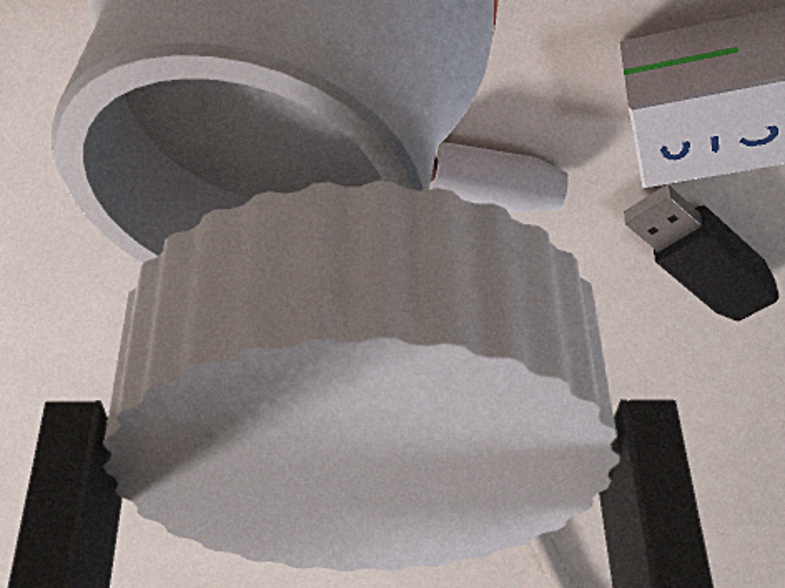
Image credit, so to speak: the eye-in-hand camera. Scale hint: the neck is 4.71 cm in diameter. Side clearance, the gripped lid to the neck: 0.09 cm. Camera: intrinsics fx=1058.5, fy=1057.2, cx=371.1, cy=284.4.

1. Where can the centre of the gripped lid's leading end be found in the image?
(361, 336)
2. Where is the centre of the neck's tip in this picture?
(236, 196)
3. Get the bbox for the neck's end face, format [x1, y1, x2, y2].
[58, 55, 415, 303]
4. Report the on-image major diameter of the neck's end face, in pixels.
371 px
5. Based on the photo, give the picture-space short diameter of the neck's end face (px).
230 px
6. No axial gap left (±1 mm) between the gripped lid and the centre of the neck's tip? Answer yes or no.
No
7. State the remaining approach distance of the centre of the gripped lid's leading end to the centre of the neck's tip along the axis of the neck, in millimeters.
16.9 mm
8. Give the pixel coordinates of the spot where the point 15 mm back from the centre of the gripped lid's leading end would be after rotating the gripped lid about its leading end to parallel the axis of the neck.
(338, 452)
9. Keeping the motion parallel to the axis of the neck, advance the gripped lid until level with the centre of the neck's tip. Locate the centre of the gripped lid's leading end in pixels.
(384, 223)
